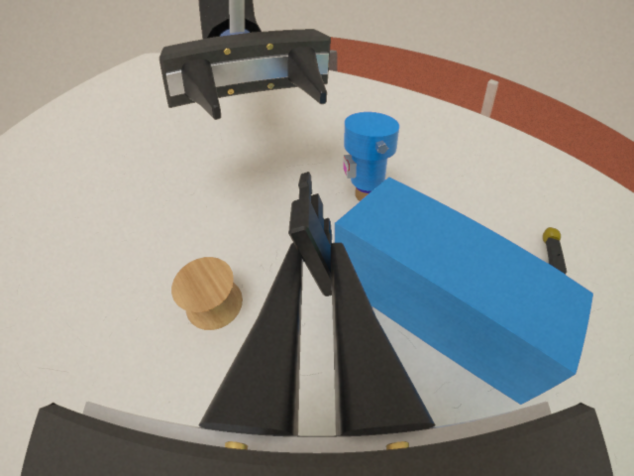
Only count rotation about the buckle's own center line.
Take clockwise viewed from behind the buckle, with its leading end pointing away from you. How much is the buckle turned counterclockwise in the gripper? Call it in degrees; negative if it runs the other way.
20

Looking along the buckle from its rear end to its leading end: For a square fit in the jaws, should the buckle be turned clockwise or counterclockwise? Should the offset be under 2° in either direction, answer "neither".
clockwise
